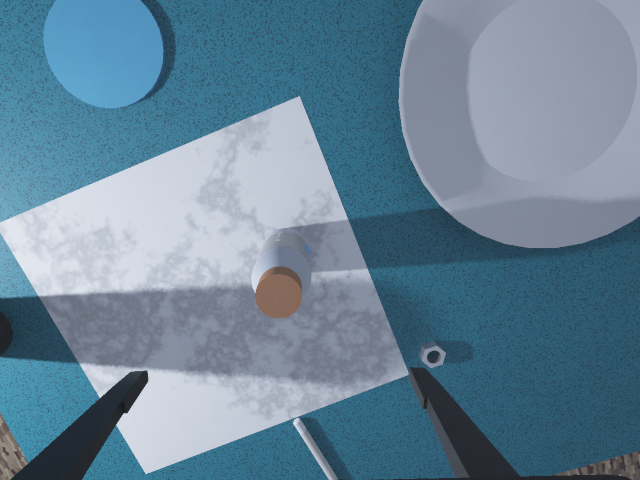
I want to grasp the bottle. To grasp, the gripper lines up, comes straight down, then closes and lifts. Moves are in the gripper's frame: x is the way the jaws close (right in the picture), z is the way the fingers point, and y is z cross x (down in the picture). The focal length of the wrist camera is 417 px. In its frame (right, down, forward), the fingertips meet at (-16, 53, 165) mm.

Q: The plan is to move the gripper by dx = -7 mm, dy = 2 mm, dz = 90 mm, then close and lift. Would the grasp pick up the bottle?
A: Yes.

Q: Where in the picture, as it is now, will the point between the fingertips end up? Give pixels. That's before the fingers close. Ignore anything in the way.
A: (277, 296)

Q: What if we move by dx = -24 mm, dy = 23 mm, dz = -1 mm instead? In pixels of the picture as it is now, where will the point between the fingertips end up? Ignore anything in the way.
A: (222, 425)

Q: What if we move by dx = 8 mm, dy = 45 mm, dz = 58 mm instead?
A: (300, 389)

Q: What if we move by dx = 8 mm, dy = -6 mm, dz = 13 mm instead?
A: (301, 343)

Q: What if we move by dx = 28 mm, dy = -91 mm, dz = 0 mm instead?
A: (357, 138)
